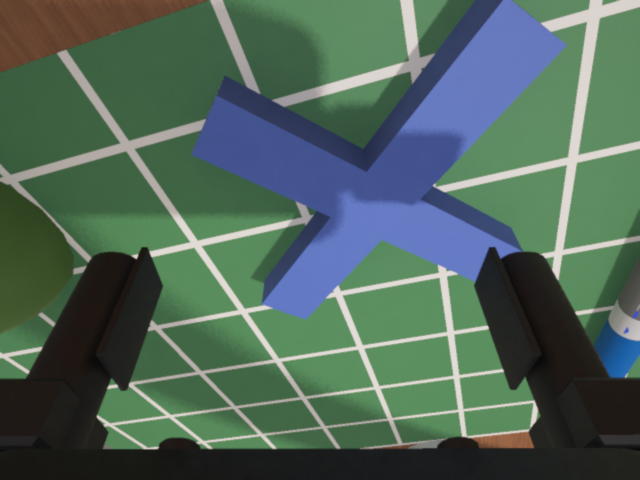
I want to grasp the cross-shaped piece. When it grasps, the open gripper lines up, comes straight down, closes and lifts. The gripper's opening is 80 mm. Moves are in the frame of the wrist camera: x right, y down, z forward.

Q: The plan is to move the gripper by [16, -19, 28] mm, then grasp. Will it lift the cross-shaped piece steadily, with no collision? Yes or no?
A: Yes

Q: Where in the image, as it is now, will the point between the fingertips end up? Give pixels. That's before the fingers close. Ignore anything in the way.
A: [370, 198]

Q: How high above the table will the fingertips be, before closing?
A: 7 mm

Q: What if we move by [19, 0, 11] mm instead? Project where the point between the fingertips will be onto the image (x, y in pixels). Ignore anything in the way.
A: [387, 263]

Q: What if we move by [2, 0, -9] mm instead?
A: [328, 268]

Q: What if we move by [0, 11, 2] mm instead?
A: [318, 309]
